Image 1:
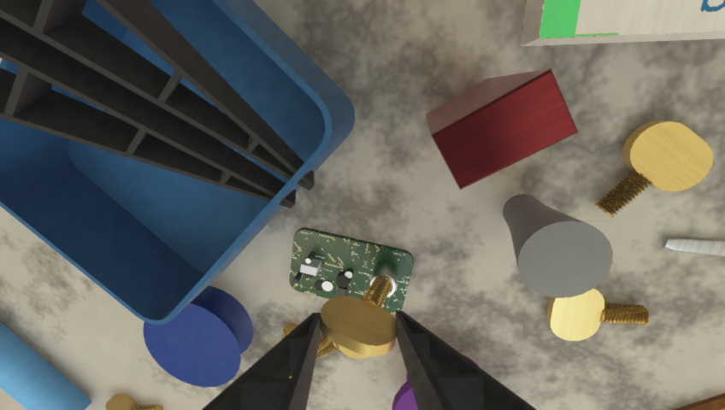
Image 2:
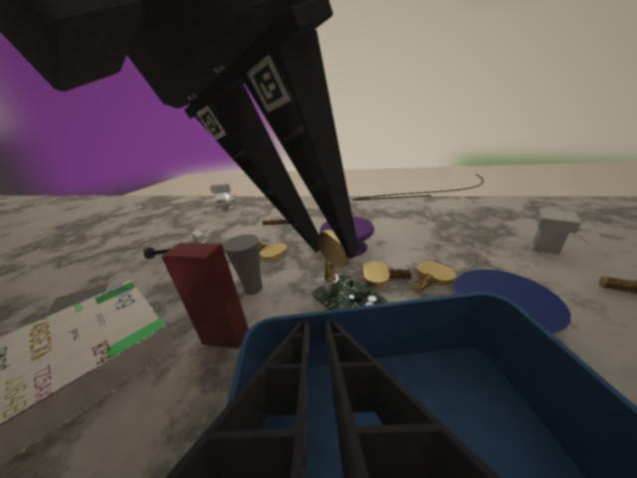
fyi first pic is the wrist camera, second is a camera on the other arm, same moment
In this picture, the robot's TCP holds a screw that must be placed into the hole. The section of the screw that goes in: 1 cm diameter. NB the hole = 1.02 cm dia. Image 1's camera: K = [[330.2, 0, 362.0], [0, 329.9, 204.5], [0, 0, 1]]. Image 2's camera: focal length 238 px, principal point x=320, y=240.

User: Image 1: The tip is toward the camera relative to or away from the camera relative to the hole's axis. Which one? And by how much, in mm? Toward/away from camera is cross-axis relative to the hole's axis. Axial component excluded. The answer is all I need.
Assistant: Toward, 2.2 mm

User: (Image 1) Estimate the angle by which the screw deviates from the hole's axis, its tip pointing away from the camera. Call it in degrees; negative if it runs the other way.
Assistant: -2

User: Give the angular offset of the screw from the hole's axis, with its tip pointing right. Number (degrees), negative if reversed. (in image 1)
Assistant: 13
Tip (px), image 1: x=382, y=284
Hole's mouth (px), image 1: x=382, y=286
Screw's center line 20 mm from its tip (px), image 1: x=368, y=307
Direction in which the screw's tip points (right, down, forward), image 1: [0.38, -0.31, 0.87]
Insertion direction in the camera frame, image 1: [0.16, -0.33, 0.93]
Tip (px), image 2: x=328, y=278
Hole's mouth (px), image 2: x=330, y=278
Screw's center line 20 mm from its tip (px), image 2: x=331, y=260
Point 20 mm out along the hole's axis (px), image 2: x=329, y=258
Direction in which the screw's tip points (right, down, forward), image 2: [-0.09, 0.80, 0.59]
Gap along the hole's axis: 1.3 mm
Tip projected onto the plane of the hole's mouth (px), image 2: x=328, y=279
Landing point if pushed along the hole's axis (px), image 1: x=383, y=282
